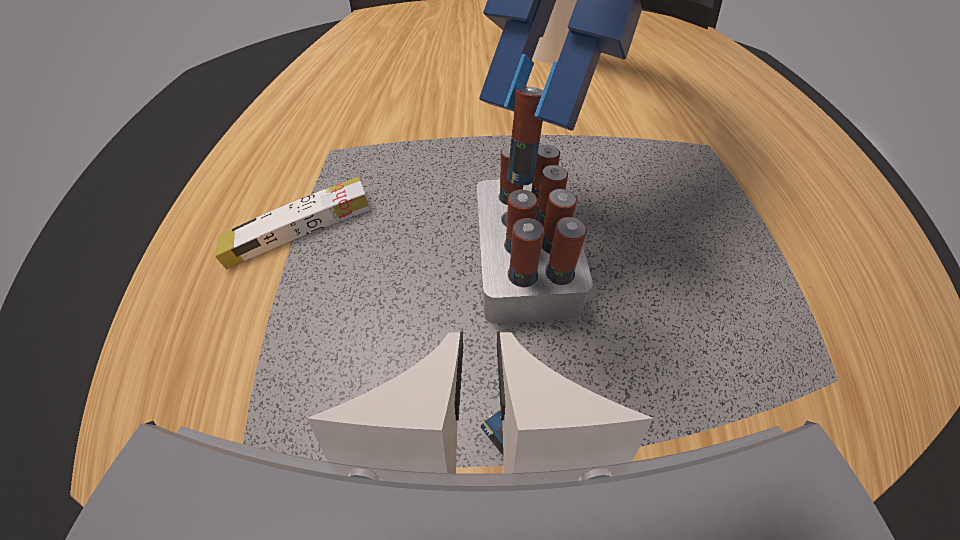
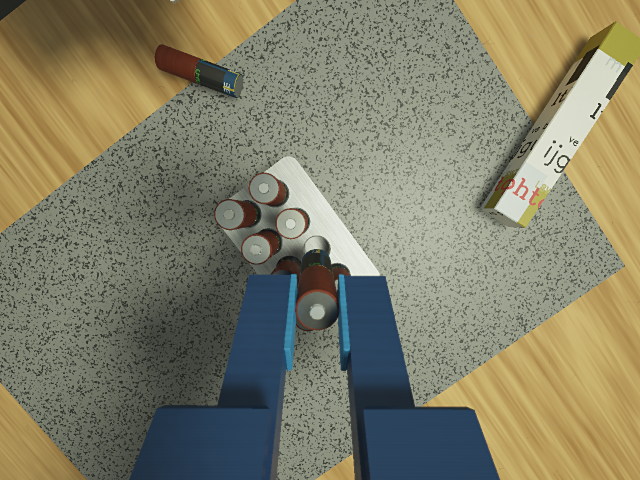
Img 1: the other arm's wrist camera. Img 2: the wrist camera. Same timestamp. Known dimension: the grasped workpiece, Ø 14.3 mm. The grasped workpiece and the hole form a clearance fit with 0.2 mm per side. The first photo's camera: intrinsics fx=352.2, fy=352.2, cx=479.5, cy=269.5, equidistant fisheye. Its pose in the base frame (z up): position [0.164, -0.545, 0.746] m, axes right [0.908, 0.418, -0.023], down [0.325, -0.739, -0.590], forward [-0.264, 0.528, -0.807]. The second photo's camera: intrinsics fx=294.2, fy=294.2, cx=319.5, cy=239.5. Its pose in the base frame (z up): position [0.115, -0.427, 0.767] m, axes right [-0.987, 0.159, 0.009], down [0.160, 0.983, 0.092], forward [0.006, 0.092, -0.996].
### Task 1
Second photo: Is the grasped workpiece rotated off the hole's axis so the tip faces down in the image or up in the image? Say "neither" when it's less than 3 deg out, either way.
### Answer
Up

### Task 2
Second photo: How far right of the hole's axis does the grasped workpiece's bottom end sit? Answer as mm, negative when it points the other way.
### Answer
-0.2

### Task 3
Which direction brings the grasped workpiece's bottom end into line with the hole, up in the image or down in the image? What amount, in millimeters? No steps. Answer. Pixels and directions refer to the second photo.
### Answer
Up, 3.1 mm
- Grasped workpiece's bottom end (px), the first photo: (520, 178)
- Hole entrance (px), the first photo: (514, 219)
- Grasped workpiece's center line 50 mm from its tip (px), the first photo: (531, 90)
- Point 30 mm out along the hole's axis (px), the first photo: (517, 180)
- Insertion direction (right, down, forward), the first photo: [0.02, 0.59, 0.81]
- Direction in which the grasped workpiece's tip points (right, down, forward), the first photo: [-0.05, 0.68, 0.73]
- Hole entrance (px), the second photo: (316, 249)
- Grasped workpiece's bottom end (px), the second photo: (316, 262)
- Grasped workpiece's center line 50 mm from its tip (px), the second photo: (317, 310)
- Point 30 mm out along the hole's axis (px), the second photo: (316, 256)
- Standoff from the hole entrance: 28.8 mm
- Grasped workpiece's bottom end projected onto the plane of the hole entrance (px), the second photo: (316, 254)
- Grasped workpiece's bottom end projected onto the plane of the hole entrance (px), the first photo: (517, 216)

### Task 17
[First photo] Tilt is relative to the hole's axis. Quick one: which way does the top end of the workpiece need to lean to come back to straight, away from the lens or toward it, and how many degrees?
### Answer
Toward the lens, 7°
